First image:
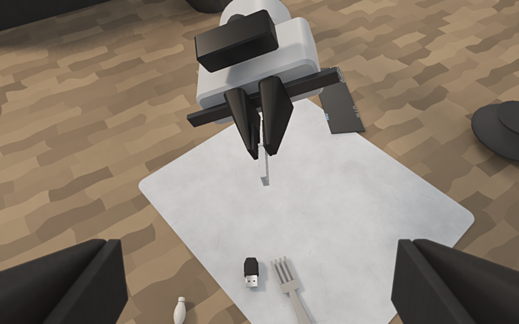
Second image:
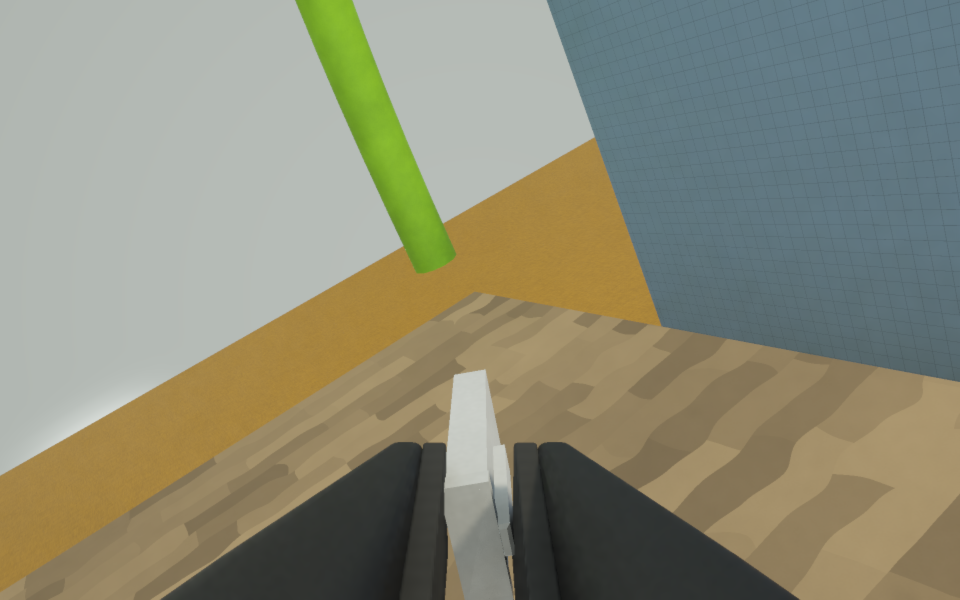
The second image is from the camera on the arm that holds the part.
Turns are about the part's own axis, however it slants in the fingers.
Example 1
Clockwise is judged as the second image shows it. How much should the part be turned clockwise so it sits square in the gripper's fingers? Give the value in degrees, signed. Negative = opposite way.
11

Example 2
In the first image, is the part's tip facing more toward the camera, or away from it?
toward

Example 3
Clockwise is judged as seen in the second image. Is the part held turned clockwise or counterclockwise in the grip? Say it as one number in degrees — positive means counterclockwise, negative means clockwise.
11
